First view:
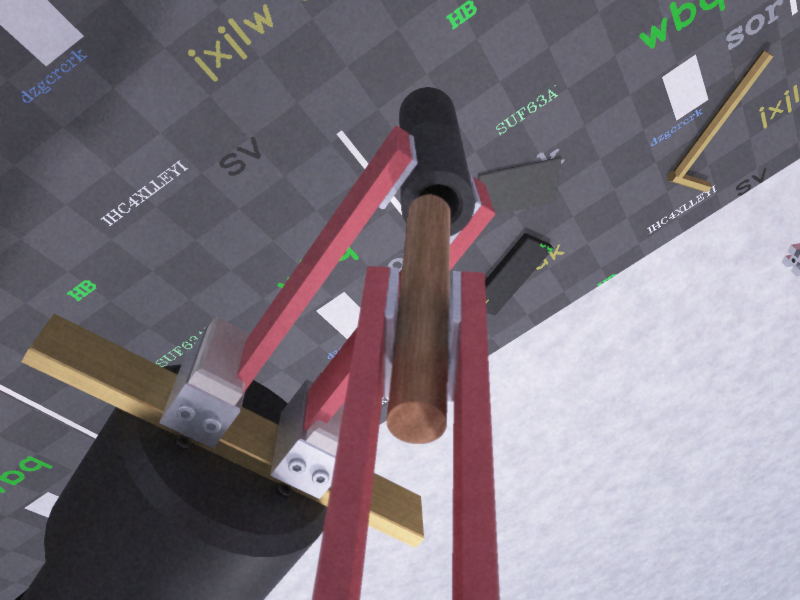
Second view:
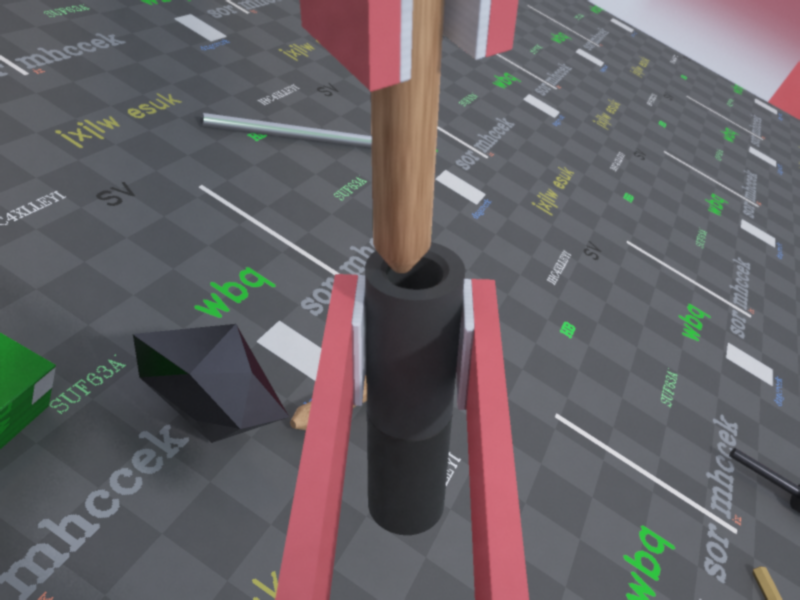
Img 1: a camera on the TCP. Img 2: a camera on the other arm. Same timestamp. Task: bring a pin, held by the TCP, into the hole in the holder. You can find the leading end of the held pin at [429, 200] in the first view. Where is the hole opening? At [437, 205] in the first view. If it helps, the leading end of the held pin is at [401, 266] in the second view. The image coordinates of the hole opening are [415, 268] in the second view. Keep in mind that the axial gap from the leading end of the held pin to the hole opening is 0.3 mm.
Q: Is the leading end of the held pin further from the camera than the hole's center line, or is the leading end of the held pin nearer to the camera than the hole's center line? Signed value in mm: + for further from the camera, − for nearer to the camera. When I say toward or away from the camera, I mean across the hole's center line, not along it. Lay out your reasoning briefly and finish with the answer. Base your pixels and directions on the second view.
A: The second view: leading end at [401, 266], hole at [415, 268]
The first view: leading end at [429, 200], hole at [437, 205]
Let g be the gap along the axis, d the offset away from the second view's camera, and s the offset to the right in the second view
s ≈ -2.4 mm
In the second view it looks 0.3 mm out along the axis: 0.8 g + 0.6 d + 0.01 s = 0.3
In the first view it looks -1.4 mm out along the axis: 0.42 g - 0.68 d + 0.6 s = -1.4
Solving: g = 0.3 mm, d = 0.1 mm
Answer: 0.1
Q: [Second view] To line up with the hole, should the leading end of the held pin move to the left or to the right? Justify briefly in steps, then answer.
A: Leading end at [401, 266], hole at [415, 268]
Gap along the axis ≈ 0.3 mm
Pushed straight in, it lands at [401, 267]
Its miss has a component of 13.7 px to the left
Scale that way ≈ 5.62 px/mm
Offset = 13.7 / 5.62 = 2.4 mm
Answer: Right
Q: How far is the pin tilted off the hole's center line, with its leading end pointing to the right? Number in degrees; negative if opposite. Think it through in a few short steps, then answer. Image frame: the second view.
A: Leading end at [401, 266]
30 mm back along its center line: [404, 120]
If it were straight, that would be at [405, 109]
The difference has a component of 0.3 px to the left
At about 6.61 px/mm, that's 0.3 / 6.61 = 0.0 mm
Its rear end leans asin(0.0 / 30) = 0° that way
Answer: 0
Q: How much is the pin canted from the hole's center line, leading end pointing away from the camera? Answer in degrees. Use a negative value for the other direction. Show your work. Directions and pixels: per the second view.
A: If it were straight, the pin would be seen about 53° from end-on
It's seen about 46° from end-on
Its rear end leans 53 - 46 = 7° nearer to the camera, so its leading end points further from the camera
Answer: 7
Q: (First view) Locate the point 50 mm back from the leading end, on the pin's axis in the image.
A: [421, 334]
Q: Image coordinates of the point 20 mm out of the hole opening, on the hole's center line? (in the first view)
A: [442, 244]
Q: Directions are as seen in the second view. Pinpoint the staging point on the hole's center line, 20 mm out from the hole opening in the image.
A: [418, 169]
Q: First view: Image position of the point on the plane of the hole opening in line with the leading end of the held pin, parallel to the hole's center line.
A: [429, 200]
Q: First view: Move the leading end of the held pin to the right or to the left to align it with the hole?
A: Right
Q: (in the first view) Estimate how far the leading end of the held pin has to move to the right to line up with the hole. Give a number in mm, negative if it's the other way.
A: 1.8
